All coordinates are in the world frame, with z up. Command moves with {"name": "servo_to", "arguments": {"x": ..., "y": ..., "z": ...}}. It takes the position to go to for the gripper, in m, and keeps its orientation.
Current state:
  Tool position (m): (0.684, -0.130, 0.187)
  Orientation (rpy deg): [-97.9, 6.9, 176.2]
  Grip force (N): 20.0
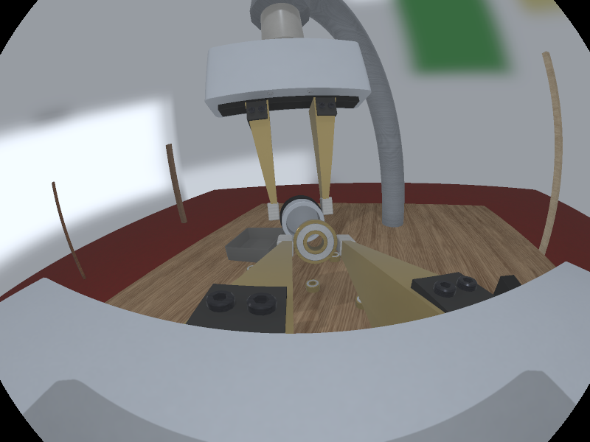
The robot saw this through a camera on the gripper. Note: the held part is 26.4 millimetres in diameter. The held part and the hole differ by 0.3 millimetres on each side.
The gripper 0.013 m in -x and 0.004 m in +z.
{"name": "servo_to", "arguments": {"x": 0.671, "y": -0.130, "z": 0.191}}
